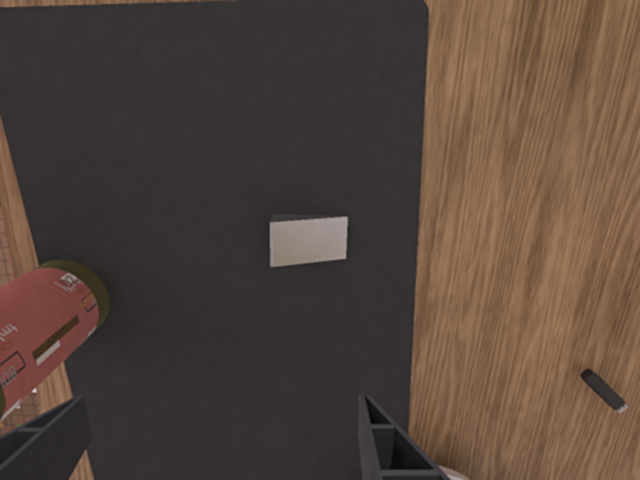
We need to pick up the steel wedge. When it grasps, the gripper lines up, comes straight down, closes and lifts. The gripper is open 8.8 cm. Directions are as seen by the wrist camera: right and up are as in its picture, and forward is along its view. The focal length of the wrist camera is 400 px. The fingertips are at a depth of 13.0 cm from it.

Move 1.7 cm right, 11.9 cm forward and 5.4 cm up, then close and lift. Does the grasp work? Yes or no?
No

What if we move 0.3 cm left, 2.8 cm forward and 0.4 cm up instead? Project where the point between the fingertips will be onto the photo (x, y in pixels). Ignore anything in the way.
[233, 374]

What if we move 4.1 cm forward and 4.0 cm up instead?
[246, 279]
